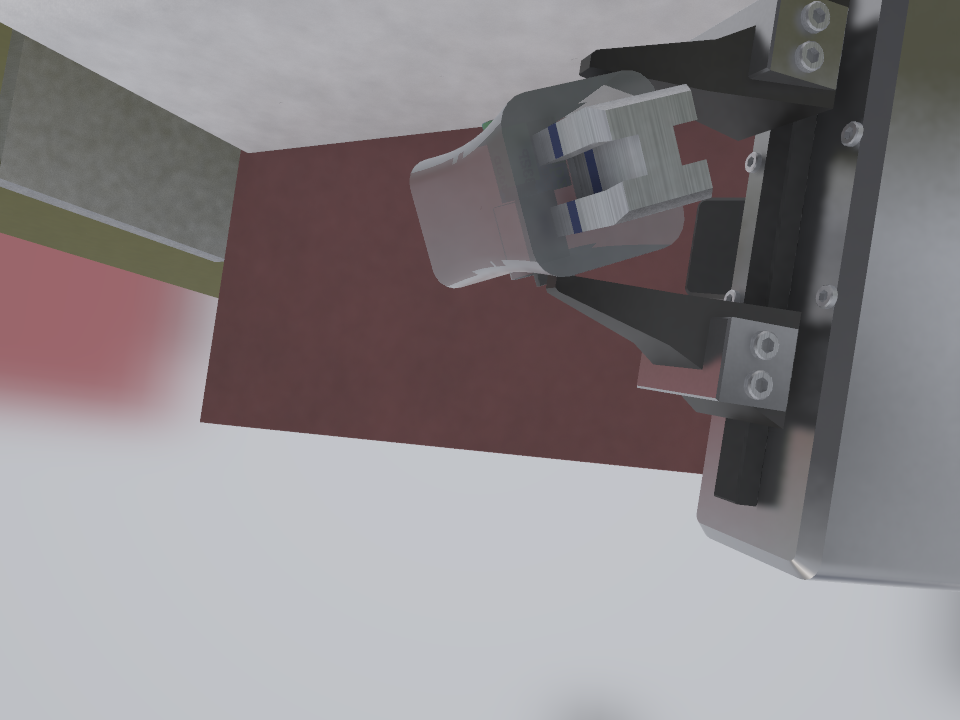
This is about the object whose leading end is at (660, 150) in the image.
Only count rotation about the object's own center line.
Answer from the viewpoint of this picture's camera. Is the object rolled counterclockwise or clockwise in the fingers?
Counterclockwise

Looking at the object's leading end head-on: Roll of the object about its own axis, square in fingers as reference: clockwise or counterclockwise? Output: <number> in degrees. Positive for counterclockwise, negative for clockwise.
25

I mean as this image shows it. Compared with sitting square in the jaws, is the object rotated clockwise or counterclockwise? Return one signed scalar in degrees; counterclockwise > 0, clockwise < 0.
25

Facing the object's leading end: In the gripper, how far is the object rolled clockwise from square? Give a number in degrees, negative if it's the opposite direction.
-25
